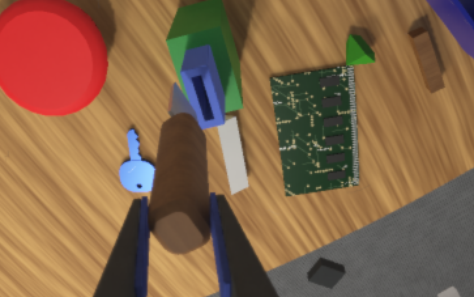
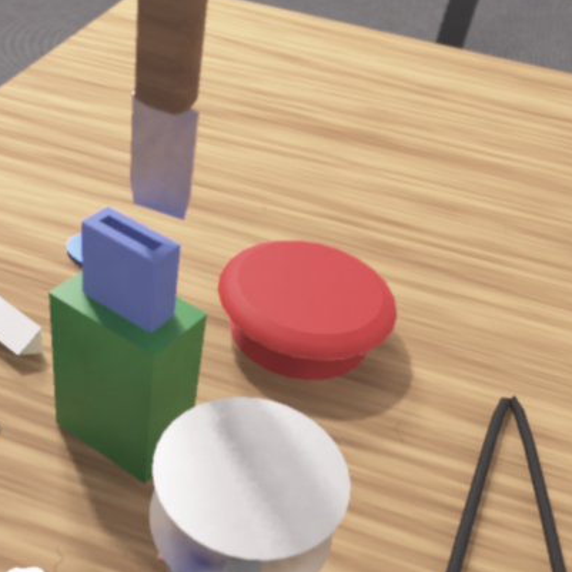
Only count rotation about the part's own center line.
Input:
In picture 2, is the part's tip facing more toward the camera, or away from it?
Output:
Away

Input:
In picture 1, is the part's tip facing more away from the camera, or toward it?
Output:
Away

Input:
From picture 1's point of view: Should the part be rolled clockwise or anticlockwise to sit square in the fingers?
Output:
Clockwise
